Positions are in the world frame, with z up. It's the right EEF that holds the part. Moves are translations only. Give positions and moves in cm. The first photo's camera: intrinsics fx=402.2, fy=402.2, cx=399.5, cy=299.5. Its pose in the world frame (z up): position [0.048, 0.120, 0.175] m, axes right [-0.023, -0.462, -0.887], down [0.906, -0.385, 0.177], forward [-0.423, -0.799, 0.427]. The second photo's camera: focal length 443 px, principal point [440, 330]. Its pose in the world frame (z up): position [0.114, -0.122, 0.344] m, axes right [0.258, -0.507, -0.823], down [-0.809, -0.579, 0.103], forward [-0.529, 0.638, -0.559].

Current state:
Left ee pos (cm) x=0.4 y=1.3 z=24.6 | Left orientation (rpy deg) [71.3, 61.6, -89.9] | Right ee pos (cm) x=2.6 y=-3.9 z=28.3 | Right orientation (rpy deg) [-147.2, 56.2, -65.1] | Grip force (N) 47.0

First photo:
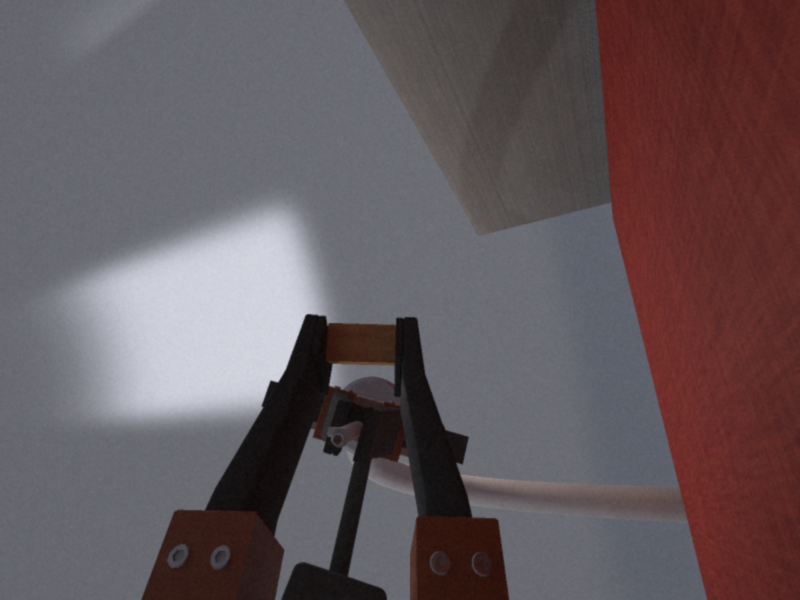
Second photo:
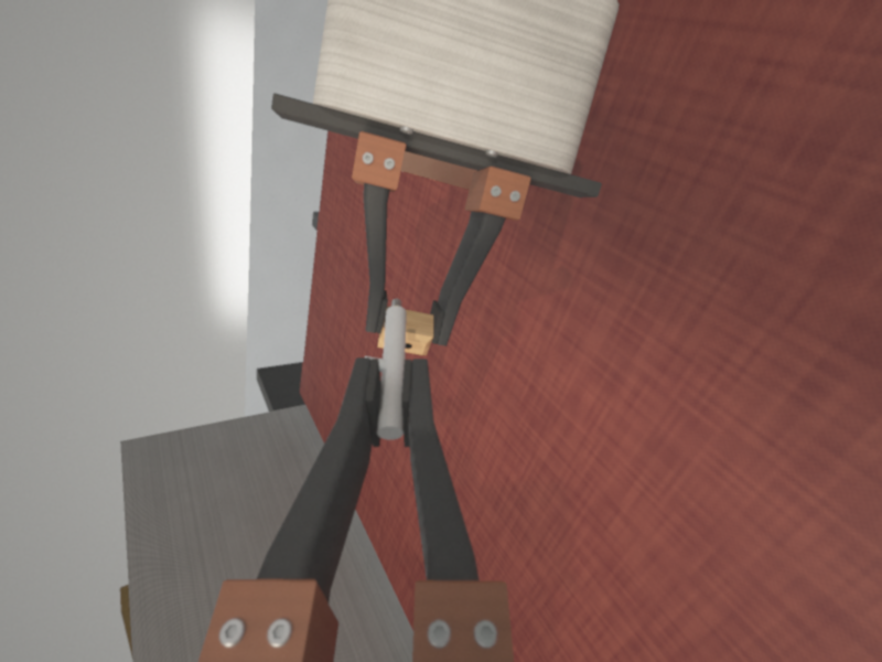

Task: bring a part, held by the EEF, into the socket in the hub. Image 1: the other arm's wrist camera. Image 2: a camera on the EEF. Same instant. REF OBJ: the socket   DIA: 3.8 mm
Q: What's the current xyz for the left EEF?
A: x=0.4 y=1.3 z=24.6
